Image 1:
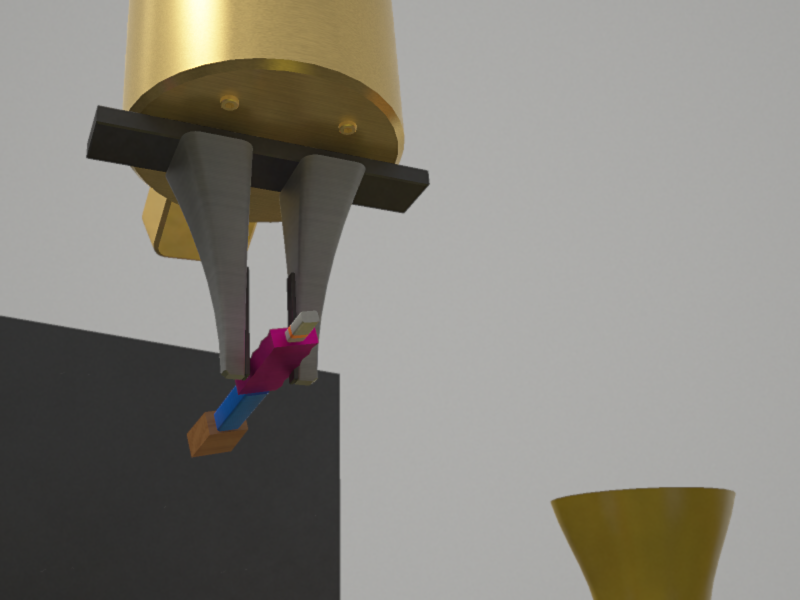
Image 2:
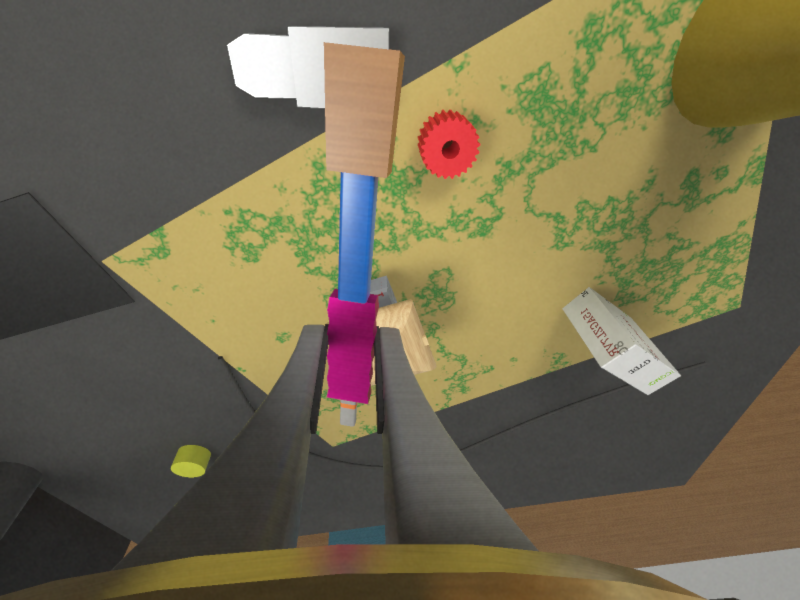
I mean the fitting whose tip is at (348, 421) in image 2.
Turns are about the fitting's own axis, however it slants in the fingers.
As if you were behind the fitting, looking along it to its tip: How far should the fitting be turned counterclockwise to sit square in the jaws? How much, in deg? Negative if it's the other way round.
12
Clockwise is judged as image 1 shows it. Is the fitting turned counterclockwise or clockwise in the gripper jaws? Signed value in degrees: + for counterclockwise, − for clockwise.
12
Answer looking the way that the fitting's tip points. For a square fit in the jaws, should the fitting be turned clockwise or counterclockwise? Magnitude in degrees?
Counterclockwise, 12°
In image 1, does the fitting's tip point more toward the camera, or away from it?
Toward
